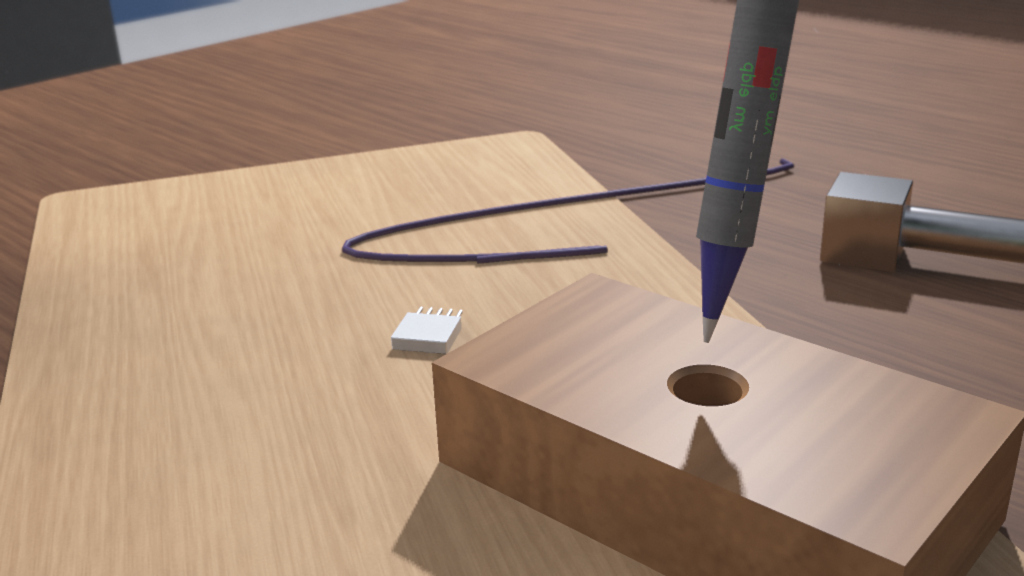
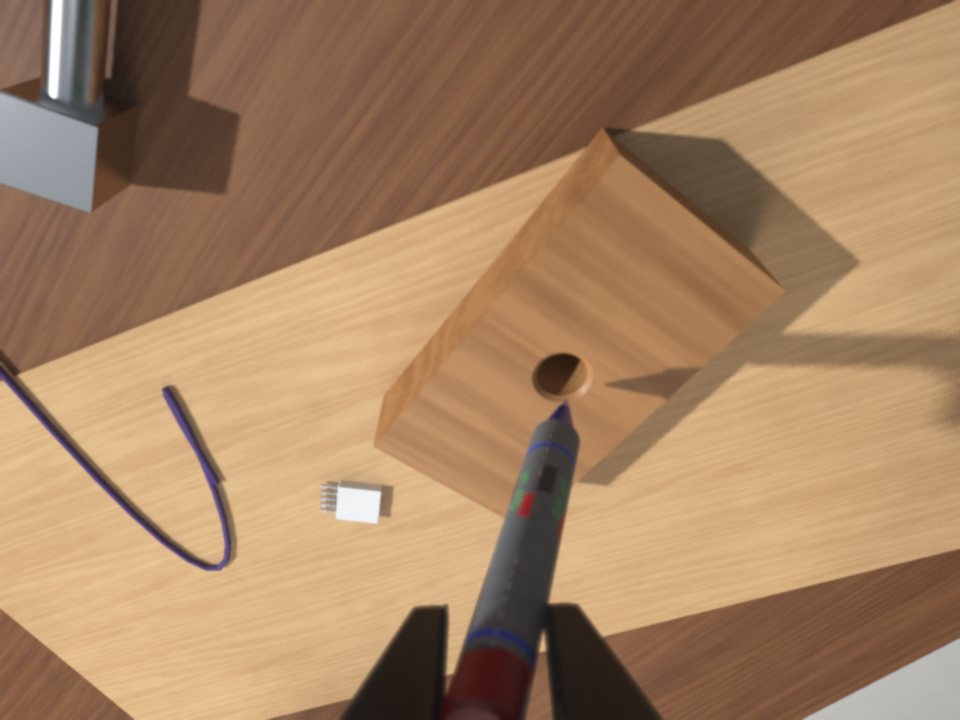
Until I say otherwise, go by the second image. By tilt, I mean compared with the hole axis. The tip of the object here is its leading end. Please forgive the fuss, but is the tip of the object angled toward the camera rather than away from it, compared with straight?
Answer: No
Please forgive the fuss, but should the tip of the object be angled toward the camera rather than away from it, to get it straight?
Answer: Yes
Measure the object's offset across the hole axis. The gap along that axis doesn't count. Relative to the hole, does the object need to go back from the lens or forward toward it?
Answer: Forward toward the lens, 0.9 mm.
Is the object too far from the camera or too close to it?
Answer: Too far from the camera, by 0.9 mm.
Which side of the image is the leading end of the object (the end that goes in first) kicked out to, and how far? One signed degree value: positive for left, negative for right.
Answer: -11°
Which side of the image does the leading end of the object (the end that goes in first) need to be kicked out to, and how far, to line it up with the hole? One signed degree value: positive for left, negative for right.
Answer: 11°
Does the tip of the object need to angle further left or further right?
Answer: Further left
